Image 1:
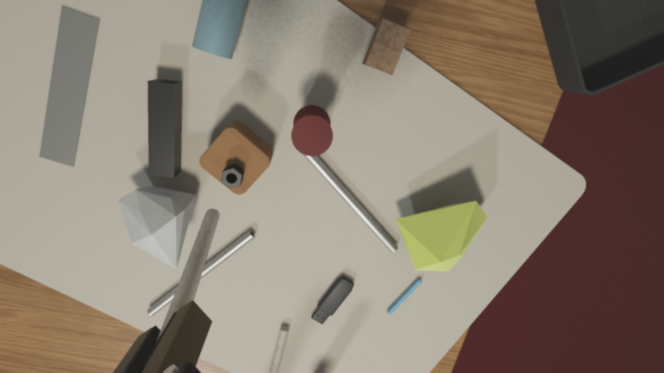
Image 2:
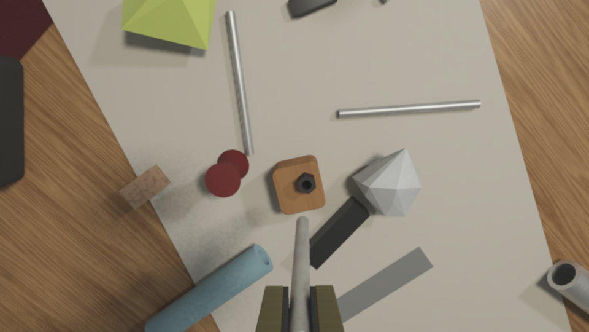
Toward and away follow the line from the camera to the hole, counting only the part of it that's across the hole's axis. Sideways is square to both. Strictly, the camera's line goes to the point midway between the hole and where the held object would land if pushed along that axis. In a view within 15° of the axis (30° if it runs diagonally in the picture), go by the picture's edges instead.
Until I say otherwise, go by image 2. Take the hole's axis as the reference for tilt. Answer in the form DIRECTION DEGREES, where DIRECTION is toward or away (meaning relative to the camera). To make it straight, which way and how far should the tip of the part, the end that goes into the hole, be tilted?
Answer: toward 4.9
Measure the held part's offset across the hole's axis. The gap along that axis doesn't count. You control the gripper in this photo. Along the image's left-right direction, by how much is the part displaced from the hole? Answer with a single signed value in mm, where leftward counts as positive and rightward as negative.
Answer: +3.7 mm
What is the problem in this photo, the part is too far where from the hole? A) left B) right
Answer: A
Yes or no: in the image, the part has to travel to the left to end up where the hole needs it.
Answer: No
